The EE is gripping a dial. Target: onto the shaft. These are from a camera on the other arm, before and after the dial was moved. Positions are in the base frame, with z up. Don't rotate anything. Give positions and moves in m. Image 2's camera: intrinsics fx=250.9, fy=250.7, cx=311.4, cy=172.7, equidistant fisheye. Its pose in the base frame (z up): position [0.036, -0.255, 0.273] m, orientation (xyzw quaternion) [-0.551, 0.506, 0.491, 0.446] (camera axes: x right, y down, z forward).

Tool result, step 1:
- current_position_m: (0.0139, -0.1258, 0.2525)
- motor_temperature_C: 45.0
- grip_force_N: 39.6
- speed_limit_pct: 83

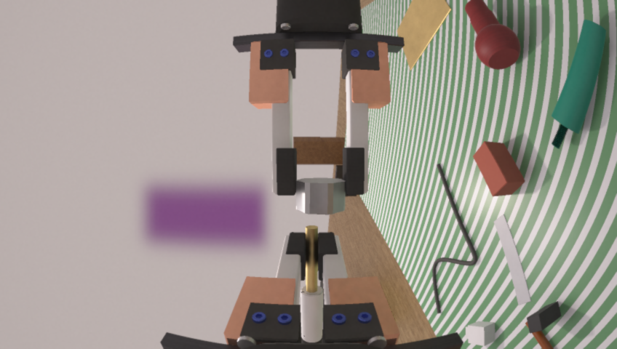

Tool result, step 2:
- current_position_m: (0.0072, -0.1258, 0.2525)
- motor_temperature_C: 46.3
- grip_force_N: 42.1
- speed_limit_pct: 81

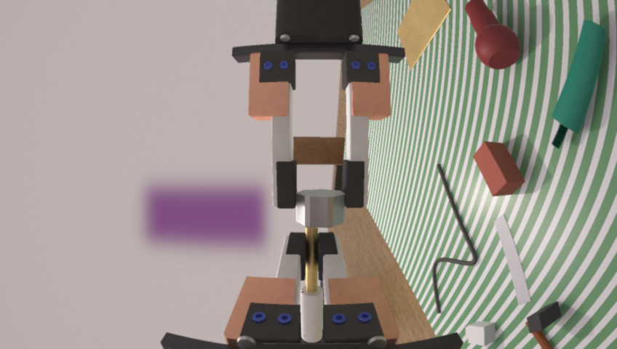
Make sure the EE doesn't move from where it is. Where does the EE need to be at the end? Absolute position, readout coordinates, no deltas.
(0.0072, -0.1258, 0.2525)

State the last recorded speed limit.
81%
